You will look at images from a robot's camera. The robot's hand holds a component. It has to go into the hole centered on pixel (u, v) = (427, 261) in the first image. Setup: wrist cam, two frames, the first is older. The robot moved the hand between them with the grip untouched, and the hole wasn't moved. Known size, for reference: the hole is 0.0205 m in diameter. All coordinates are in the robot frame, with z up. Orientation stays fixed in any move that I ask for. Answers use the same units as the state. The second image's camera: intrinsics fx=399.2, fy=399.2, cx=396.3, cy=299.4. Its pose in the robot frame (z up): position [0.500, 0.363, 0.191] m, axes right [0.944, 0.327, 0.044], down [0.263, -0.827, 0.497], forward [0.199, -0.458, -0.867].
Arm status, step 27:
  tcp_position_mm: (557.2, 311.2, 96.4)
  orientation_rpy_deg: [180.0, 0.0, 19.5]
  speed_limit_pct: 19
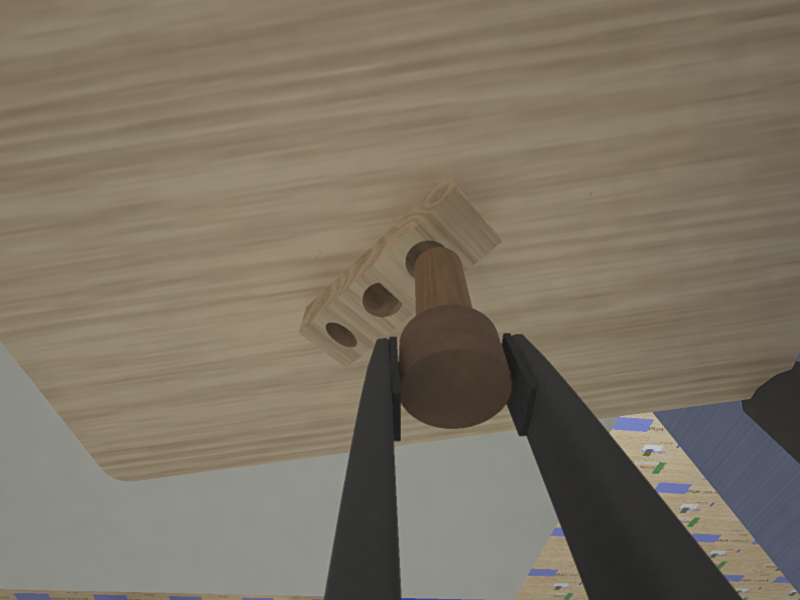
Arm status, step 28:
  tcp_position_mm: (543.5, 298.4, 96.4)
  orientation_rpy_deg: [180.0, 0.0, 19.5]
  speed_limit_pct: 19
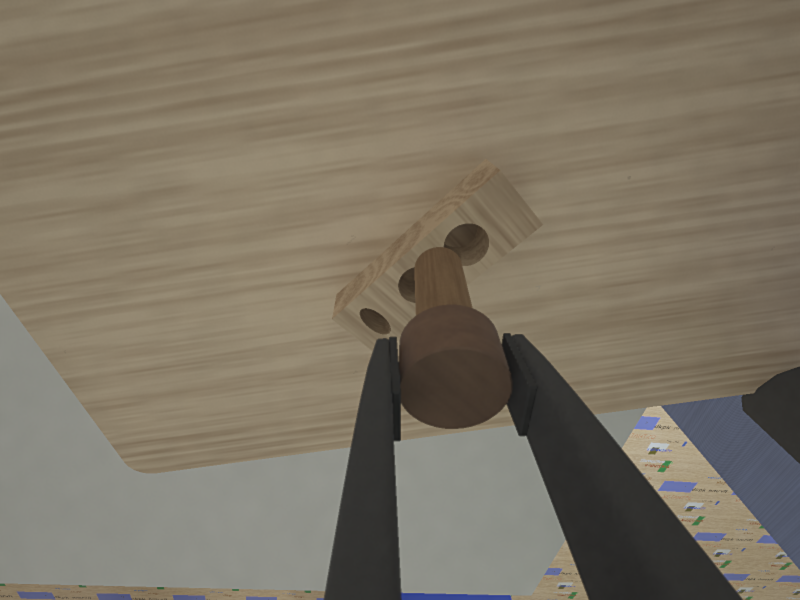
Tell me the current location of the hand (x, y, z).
(543.5, 298.4, 96.4)
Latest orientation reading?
[180.0, 0.0, 19.5]
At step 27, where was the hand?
(557.2, 311.2, 96.4)
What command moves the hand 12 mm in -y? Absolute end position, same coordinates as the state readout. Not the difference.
(543.5, 286.4, 96.4)
